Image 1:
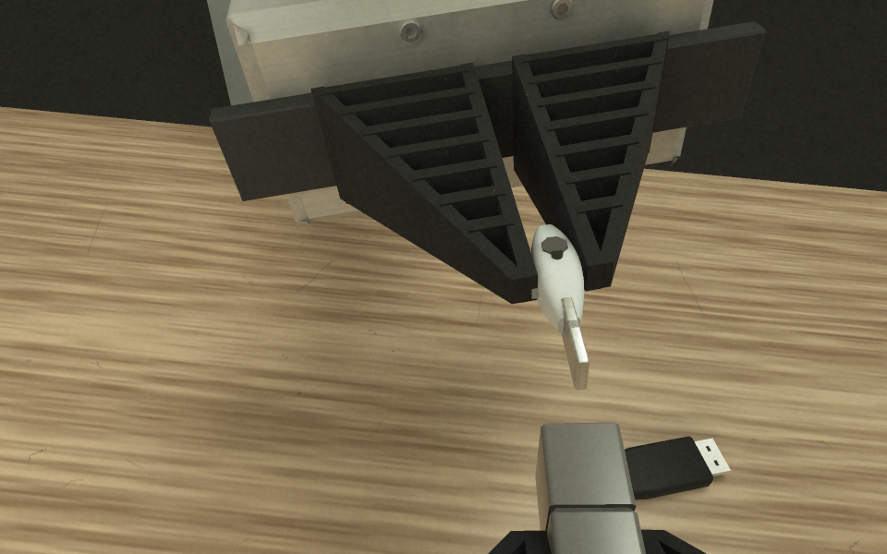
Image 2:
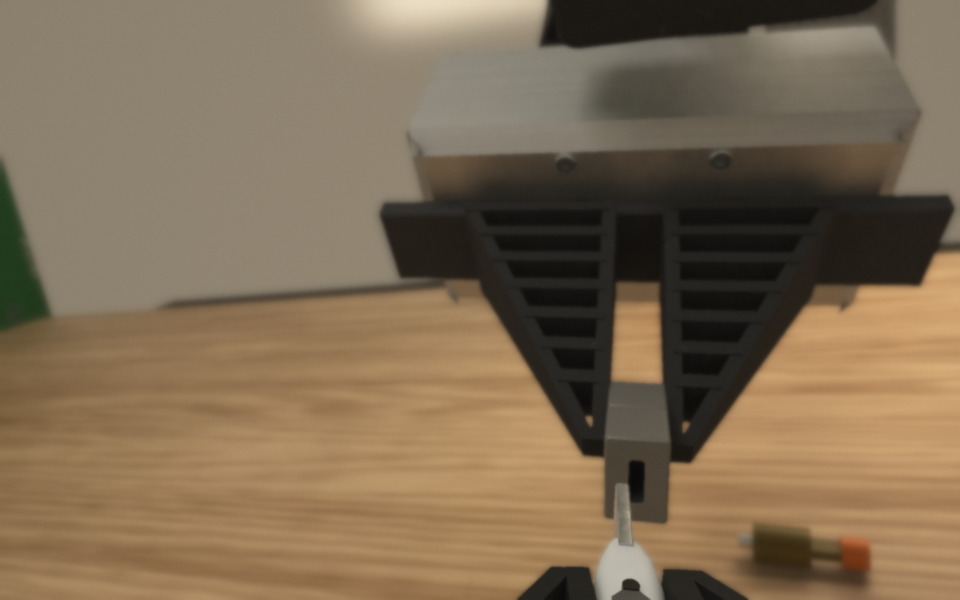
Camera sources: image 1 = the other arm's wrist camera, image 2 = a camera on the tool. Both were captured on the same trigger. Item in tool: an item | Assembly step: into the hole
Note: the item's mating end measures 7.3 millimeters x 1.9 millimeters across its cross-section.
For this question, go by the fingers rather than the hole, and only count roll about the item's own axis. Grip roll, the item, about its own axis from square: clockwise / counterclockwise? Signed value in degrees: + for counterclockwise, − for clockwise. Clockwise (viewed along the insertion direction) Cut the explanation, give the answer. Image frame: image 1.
0
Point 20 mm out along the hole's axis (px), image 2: (636, 560)
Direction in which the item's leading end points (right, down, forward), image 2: [0.16, -0.32, 0.93]

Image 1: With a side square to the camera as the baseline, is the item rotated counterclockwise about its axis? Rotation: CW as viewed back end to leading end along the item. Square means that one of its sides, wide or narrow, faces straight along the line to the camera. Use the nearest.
Yes
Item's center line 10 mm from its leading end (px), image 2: (623, 547)
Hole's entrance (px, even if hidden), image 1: (574, 450)
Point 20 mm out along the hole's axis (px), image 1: (558, 341)
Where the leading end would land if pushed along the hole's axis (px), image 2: (622, 465)

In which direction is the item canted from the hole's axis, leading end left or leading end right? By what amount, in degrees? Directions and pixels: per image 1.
4 degrees right

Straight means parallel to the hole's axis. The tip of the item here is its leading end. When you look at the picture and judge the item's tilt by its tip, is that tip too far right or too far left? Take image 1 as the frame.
The tip is too far right.

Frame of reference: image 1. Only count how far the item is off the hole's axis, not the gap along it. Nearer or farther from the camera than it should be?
nearer

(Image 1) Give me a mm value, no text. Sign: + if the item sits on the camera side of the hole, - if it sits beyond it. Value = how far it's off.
2.4
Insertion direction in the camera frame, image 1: [-0.02, 0.72, -0.70]
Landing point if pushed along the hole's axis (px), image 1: (592, 440)
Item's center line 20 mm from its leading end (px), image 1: (559, 286)
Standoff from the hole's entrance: 10.9 mm
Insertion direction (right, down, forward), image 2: [0.22, -0.29, 0.93]

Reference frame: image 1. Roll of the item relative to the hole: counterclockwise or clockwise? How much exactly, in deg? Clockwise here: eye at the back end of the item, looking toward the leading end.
2 degrees clockwise

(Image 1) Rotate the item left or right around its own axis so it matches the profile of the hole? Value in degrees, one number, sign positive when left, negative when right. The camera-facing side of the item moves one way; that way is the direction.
-2

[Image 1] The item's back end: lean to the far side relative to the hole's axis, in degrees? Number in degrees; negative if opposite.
2
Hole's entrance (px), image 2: (636, 481)
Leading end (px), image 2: (620, 502)
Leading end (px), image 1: (582, 376)
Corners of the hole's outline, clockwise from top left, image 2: (628, 459), (645, 460), (644, 503), (627, 502)
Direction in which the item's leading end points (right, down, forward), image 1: [0.04, 0.69, -0.73]

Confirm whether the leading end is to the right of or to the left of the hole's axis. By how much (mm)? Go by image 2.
2.3 mm left

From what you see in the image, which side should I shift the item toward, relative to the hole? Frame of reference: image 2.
The right

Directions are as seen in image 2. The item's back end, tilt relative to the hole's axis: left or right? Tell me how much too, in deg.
3 degrees right

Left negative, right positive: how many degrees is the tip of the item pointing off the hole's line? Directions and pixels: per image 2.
-3°
